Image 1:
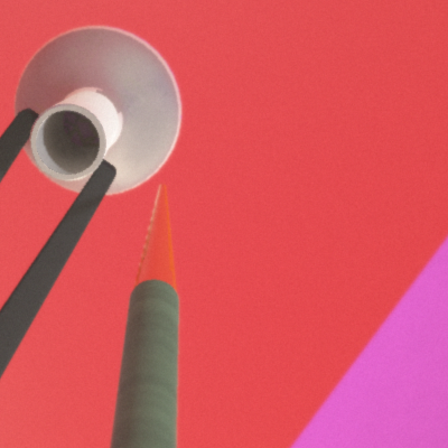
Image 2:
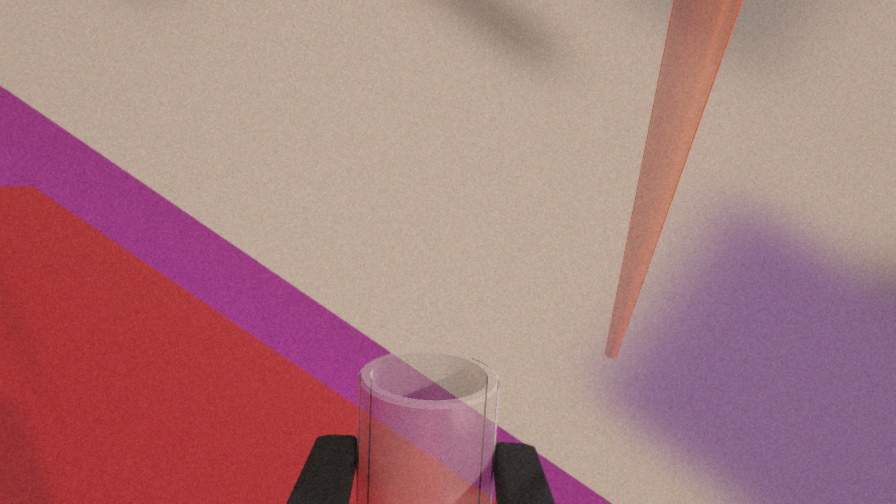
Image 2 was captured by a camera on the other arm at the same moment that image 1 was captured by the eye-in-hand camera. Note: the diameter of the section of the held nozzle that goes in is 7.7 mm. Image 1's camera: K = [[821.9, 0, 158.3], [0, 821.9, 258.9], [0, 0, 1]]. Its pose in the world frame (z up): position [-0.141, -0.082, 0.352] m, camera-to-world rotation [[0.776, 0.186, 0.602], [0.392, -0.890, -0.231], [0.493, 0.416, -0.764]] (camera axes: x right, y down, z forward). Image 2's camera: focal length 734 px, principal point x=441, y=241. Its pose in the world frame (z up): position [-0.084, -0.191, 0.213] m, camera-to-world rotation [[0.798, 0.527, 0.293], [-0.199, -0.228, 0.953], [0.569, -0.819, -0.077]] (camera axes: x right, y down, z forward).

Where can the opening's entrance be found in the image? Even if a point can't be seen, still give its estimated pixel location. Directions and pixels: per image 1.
x=67, y=142
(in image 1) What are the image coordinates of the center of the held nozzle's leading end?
x=162, y=186
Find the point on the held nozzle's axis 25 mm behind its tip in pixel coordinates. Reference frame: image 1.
x=159, y=232
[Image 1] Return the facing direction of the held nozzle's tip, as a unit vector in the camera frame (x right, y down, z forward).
[0.03, -0.44, 0.90]
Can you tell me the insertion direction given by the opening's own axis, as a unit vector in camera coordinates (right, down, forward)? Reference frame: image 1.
[0.00, -0.25, 0.97]
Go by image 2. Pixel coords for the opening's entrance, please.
x=429, y=374
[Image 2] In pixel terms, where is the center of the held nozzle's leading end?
x=610, y=355
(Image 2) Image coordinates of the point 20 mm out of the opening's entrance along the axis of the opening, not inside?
x=437, y=213
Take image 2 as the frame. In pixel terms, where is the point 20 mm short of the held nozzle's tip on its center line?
x=650, y=209
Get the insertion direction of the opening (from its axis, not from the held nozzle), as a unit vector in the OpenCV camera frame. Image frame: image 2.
[-0.05, 0.97, 0.22]
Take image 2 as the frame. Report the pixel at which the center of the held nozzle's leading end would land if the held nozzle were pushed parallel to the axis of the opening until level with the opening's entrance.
x=609, y=369
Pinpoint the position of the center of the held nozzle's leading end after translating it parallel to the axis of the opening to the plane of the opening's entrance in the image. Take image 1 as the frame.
x=162, y=185
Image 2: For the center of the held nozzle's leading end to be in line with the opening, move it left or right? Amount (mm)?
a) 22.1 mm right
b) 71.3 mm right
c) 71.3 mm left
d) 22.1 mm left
d
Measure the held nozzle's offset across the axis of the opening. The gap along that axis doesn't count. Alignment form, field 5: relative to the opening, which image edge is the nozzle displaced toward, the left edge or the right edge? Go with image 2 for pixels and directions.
Right edge
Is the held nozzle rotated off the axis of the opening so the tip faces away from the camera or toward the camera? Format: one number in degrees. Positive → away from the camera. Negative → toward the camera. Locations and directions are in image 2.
9.7
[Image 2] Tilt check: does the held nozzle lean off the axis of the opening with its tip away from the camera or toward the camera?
away
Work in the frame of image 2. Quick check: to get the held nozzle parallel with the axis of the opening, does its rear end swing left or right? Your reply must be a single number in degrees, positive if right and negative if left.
-6.7
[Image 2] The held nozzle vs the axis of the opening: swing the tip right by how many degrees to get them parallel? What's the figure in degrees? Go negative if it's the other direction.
6.7
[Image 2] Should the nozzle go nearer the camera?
Yes
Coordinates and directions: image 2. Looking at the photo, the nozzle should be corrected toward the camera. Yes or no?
Yes
